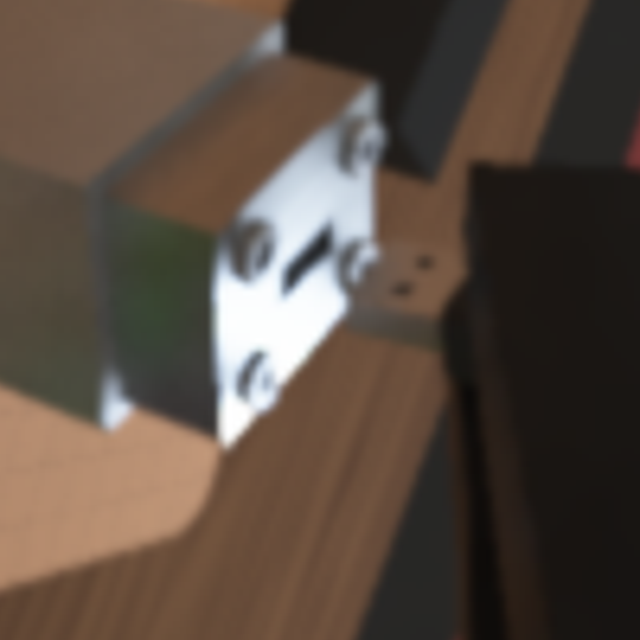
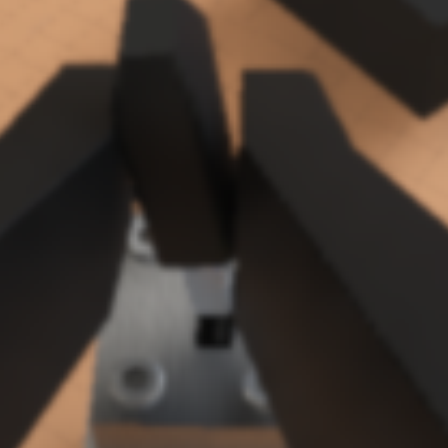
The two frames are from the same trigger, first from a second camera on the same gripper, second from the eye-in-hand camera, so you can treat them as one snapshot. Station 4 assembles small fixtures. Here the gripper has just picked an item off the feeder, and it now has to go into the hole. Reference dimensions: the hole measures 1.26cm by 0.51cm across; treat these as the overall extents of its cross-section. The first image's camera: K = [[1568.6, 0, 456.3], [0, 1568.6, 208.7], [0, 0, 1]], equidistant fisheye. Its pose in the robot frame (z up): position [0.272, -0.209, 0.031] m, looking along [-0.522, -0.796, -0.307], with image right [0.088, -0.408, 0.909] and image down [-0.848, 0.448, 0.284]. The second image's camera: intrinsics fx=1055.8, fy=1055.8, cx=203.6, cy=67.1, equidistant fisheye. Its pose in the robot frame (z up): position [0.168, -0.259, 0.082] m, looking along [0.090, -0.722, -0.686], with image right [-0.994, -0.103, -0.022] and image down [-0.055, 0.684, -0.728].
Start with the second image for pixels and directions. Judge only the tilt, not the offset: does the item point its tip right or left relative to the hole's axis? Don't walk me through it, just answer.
Right

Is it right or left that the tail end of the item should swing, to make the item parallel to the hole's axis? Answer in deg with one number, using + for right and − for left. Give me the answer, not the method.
8

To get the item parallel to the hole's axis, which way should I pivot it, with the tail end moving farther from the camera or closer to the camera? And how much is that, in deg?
0°
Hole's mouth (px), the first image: (305, 261)
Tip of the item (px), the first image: (368, 283)
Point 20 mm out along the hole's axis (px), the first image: (473, 317)
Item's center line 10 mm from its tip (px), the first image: (452, 302)
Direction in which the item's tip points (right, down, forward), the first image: [-0.91, -0.17, 0.38]
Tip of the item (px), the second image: (214, 275)
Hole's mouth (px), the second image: (215, 307)
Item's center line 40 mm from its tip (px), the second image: (154, 38)
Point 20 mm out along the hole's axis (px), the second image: (213, 212)
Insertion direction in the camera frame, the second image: [0.02, 0.73, 0.69]
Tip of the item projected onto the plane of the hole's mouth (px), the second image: (215, 309)
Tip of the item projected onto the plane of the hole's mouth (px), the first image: (304, 262)

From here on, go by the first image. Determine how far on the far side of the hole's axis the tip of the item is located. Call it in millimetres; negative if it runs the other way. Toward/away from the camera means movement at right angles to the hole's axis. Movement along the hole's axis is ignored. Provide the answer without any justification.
-0.2
